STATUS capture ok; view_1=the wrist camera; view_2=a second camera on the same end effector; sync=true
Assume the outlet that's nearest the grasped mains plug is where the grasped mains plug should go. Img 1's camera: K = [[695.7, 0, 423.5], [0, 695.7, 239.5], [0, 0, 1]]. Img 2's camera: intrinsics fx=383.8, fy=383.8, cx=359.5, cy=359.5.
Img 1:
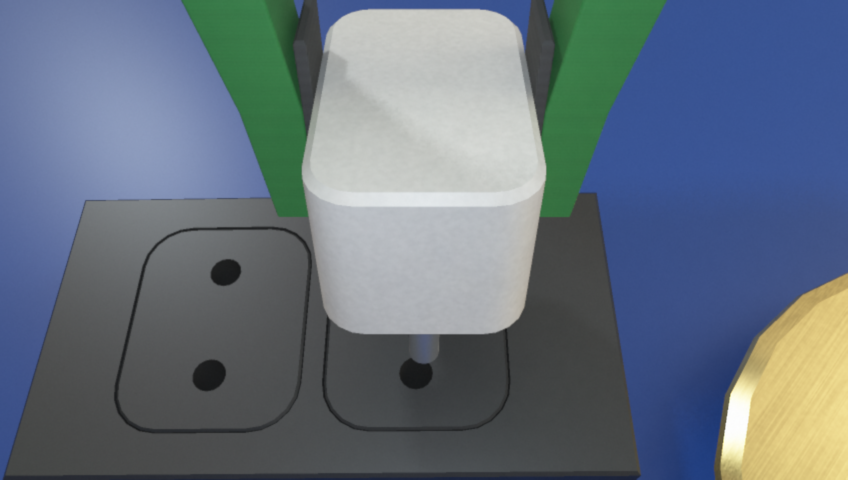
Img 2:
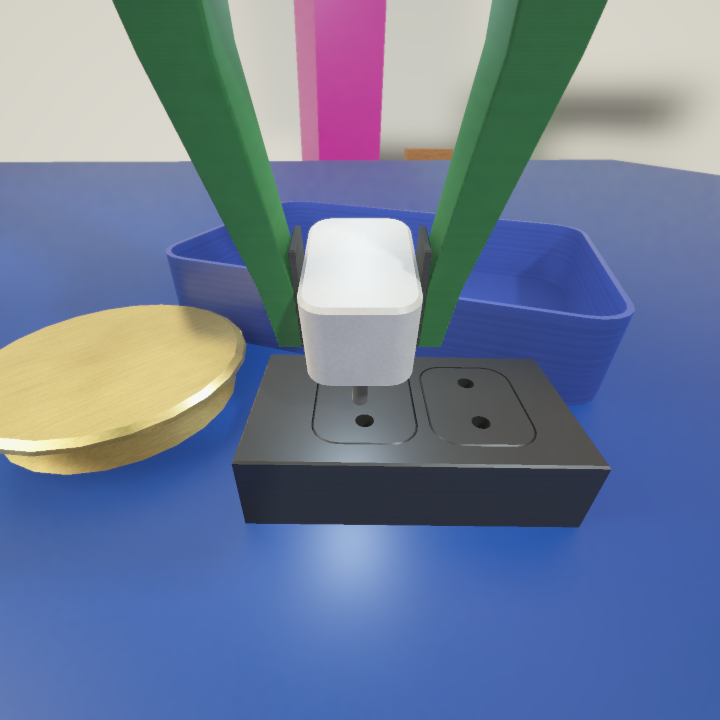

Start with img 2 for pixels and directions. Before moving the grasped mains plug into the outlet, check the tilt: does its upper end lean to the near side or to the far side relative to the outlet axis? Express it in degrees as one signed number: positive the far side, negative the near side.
-13
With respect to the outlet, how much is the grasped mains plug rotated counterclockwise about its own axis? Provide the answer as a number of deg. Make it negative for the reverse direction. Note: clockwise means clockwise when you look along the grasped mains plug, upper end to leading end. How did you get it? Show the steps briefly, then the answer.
Across its leading end, its midline runs from (353, 375) to (366, 375)
Matched to the outlet, that would run from (353, 375) to (366, 375)
So it's rolled about 0°
So: 0
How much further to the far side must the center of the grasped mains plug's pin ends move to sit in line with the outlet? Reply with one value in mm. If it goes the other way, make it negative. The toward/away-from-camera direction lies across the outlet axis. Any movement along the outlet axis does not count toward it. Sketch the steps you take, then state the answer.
Img 2: leading end at (359, 375), outlet at (364, 399)
Img 1: leading end at (424, 302), outlet at (416, 319)
Let g be the gap along the axis, d the offset away from img 2's camera, and s the offset to the right in img 2
s ≈ -1.5 mm
In img 2 it looks 7.3 mm out along the axis: 0.78 g + 0.63 d + 0.01 s = 7.3
In img 1 it looks 2.5 mm out along the axis: 0.41 g - 0.91 d + 0.09 s = 2.5
Solving: g = 8.6 mm, d = 1.0 mm
So: -1.0
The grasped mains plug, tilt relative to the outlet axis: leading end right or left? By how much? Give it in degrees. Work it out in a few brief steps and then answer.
Leading end at (359, 375)
30 mm back along its center line: (359, 293)
If it were straight, that would be at (362, 280)
The difference has a component of 2.0 px left
At about 4.0 px/mm, that's 2.0 / 4.0 = 0.5 mm
Its upper end leans asin(0.5 / 30) = 1° that way, so its leading end points right
So: 1 degree right
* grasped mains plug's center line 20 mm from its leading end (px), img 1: (424, 211)
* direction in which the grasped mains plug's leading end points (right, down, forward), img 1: [0.00, 0.69, 0.72]
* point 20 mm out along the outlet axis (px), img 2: (366, 344)
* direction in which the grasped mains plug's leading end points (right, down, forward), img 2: [0.00, 0.69, 0.72]
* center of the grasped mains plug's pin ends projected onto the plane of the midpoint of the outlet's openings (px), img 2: (359, 397)
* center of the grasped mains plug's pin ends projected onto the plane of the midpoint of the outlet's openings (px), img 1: (425, 324)
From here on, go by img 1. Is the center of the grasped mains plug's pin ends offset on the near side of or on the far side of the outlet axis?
near side
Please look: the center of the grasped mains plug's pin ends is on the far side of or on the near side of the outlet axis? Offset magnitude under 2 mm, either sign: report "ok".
ok
